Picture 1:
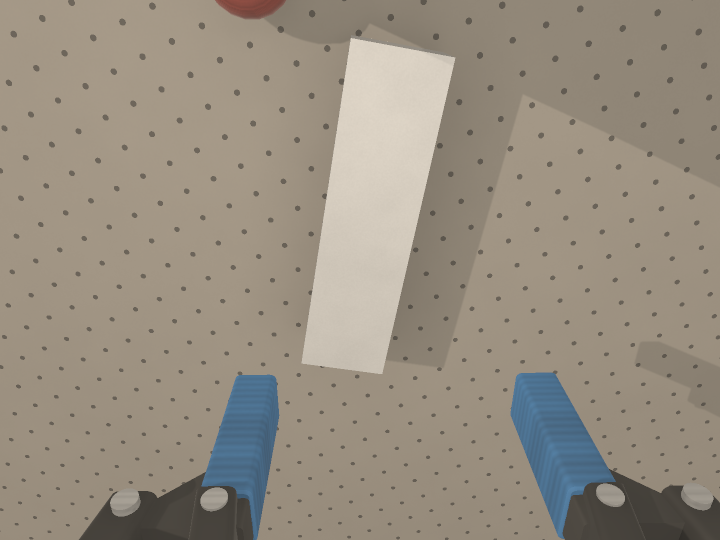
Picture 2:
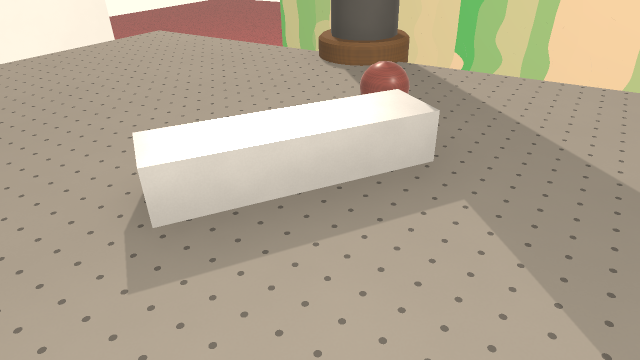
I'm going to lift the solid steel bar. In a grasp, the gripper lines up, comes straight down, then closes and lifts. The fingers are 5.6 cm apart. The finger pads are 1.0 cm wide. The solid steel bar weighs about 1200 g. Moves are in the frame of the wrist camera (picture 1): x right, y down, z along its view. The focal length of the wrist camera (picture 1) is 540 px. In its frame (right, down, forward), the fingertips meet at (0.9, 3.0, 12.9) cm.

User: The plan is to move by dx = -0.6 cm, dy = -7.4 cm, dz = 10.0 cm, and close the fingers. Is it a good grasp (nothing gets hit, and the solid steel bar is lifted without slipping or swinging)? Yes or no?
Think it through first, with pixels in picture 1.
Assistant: Open fingertips: (299, 166) and (431, 166)
Their height above the table: 1.3 cm
Way in: clear.
The fingers overlap it by 1.5 cm from their tips.
Width at the pads: 3.9 cm
Once gripped, the pads press on it about 5° from head-on.
Weight: about 1200 g
Center of mass: (367, 218), 2.3 cm horizontally from the middle of where it's gripped
That's more twist than the pads can resist.
Answer: No

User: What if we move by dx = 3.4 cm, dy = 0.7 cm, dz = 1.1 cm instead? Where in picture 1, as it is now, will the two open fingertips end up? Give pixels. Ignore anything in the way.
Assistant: (416, 412) and (632, 410)
